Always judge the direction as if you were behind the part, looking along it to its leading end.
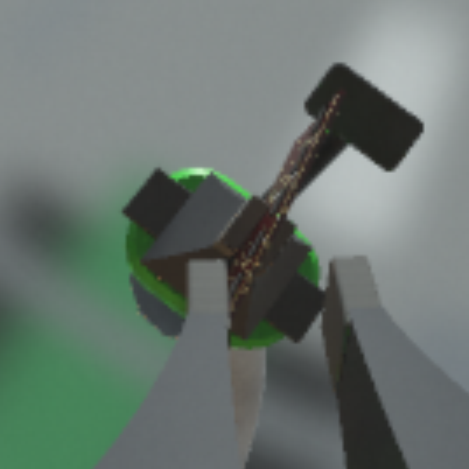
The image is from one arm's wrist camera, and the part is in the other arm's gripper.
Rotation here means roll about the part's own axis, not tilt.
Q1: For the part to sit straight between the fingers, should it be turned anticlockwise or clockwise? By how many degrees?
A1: Anticlockwise, 9°

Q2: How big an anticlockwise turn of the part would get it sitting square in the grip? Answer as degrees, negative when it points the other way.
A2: 9
